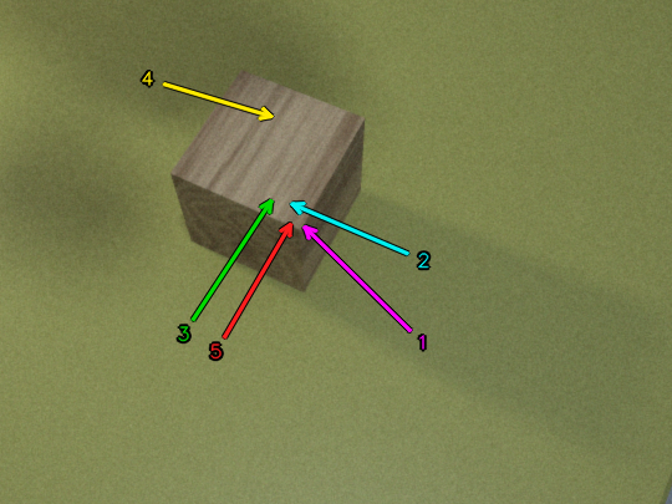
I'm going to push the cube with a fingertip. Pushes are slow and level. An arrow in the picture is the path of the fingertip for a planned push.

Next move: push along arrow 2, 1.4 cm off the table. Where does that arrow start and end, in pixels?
From (407, 253) to (292, 204)

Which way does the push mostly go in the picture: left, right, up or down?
left

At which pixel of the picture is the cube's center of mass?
(273, 183)

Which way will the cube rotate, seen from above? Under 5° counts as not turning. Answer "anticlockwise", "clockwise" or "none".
none
